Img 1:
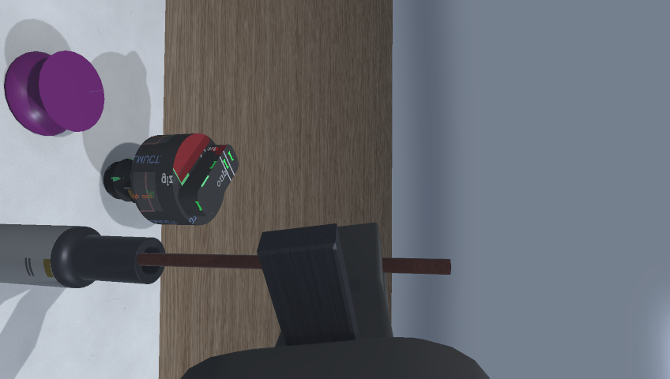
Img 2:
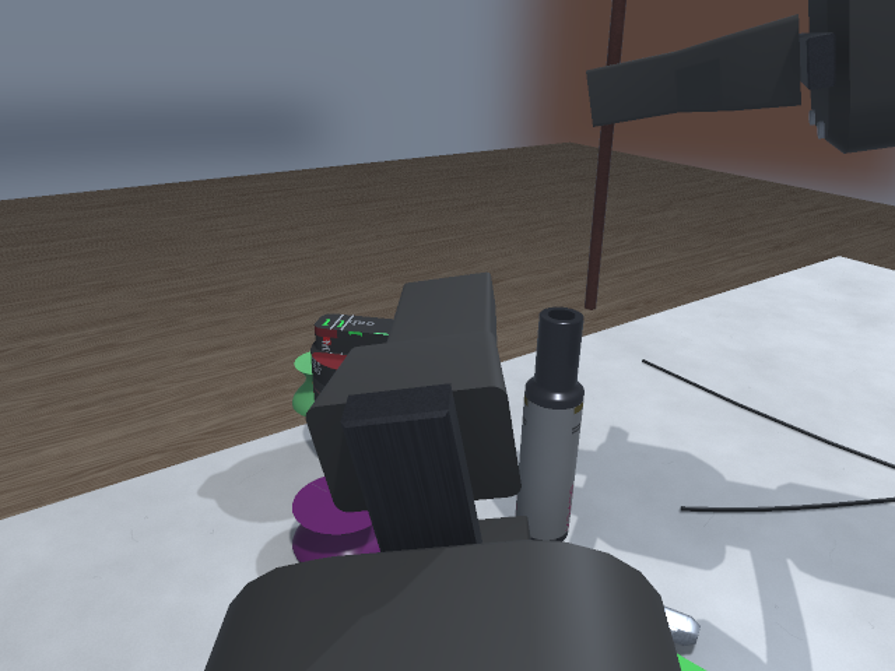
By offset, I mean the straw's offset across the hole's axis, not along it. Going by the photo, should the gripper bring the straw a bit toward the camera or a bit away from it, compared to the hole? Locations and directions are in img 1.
A bit away from the camera, 17.9 mm.
